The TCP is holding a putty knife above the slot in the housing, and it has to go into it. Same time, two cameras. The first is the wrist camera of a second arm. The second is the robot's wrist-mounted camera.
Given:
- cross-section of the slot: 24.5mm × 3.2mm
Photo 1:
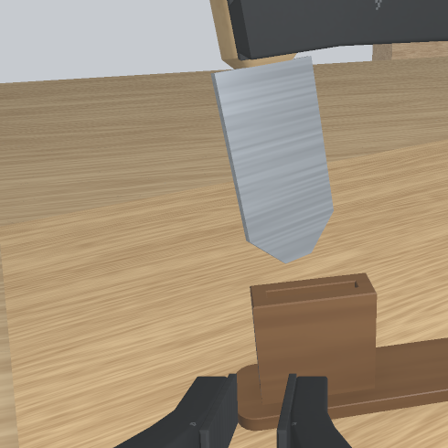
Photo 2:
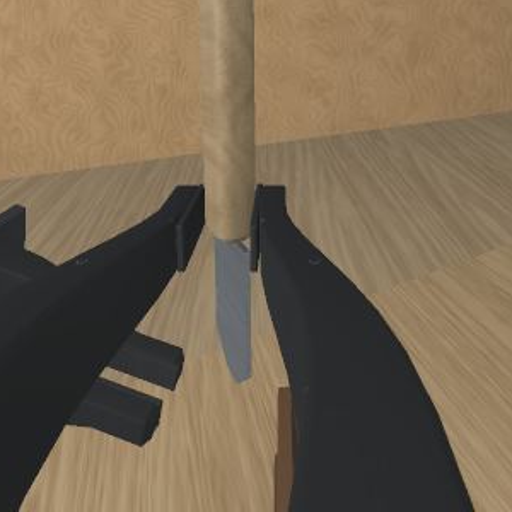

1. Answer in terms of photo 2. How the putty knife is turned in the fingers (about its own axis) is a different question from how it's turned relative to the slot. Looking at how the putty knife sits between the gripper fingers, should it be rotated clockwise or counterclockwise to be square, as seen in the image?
Clockwise
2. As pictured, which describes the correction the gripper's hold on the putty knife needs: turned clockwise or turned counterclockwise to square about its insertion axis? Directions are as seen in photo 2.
It needs to be turned clockwise.
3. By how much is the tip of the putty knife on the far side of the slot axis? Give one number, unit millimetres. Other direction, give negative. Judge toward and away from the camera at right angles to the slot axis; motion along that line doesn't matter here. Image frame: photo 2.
8.4
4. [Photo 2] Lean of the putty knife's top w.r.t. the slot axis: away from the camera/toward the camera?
Away
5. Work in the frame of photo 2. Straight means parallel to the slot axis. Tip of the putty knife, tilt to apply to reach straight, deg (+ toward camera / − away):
-4°
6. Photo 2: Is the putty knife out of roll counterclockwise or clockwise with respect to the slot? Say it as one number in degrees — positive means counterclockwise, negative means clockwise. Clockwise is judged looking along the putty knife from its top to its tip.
28
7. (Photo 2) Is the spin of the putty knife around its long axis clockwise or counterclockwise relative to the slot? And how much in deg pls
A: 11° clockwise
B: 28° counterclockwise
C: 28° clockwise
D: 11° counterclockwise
B
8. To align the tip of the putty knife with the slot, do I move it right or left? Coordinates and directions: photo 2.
Right
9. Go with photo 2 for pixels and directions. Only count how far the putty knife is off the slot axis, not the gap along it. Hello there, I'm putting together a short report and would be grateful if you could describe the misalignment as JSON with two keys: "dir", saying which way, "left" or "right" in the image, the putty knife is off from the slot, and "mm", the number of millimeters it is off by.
{"dir": "left", "mm": 14.9}
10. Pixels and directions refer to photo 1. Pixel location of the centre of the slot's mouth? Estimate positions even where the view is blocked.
[312, 288]
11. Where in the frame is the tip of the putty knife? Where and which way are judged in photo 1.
[297, 257]
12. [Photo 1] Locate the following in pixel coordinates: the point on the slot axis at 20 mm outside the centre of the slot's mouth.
[309, 221]
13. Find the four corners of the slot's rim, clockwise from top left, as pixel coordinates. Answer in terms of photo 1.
[266, 291], [354, 281], [357, 286], [267, 297]
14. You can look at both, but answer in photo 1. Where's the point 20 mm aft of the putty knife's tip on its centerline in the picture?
[282, 172]
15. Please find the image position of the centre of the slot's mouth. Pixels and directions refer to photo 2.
[298, 439]
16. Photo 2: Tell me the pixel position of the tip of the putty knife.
[233, 374]
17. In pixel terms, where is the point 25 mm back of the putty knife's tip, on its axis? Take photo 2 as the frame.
[231, 292]
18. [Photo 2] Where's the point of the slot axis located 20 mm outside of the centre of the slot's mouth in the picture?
[290, 381]
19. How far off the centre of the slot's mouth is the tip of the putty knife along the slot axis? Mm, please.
18.4 mm
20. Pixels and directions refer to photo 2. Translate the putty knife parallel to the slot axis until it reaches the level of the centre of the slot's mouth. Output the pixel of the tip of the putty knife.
[242, 425]
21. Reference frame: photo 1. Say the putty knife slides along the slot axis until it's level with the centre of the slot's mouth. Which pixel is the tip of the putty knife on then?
[301, 324]
